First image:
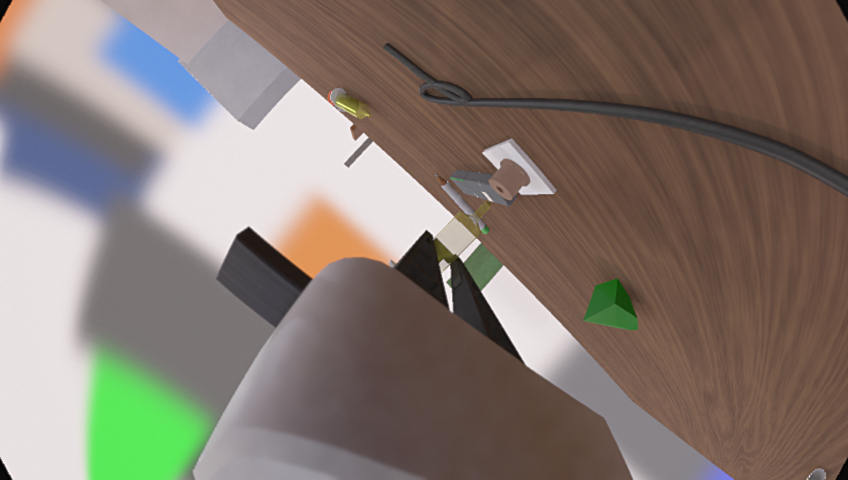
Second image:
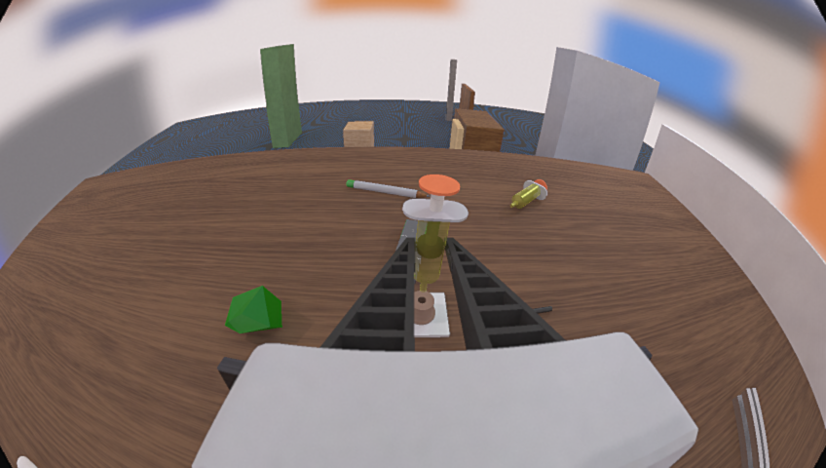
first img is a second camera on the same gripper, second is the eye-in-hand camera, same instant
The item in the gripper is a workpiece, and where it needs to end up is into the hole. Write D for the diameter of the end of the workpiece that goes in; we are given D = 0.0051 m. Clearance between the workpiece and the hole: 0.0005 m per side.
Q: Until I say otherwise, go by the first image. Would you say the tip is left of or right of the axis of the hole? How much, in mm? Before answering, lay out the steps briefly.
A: Tip at (488, 203), hole at (500, 189)
Gap along the axis ≈ 10.9 mm
Pushed straight in, it lands at (500, 189)
Its miss has a component of 0.3 px right
Scale that way ≈ 1.72 px/mm
Offset = 0.3 / 1.72 = 0.2 mm
=> right, 0.2 mm
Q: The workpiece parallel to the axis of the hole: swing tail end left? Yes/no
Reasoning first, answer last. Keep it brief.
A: Tip at (488, 203)
30 mm back along its center line: (452, 240)
If it were straight, that would be at (454, 242)
The difference has a component of 2.7 px left
At about 1.78 px/mm, that's 2.7 / 1.78 = 1.5 mm
Its tail end leans asin(1.5 / 30) = 3° that way, so its tip points right
=> no
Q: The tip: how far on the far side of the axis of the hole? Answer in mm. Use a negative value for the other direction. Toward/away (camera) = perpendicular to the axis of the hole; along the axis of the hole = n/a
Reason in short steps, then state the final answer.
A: The first image: tip at (488, 203), hole at (500, 189)
The second image: tip at (423, 290), hole at (422, 300)
Let g be the gap along the axis, d the offset away from the first image's camera, and s the offset to the right in the first image
s ≈ 0.1 mm
In the first image it looks 10.2 mm out along the axis: 0.95 g + 0.31 d = 10.2
In the second image it looks 6.5 mm out along the axis: 0.62 g + 0.71 d - 0.32 s = 6.5
Solving: g = 10.8 mm, d = -0.2 mm
=> -0.2
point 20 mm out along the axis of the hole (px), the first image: (478, 215)
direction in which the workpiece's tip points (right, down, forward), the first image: [0.70, -0.71, 0.00]
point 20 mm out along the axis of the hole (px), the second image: (423, 280)
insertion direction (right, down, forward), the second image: [-0.04, 0.78, 0.62]
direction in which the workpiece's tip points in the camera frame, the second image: [-0.08, 0.80, 0.60]
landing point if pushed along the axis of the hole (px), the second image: (422, 300)
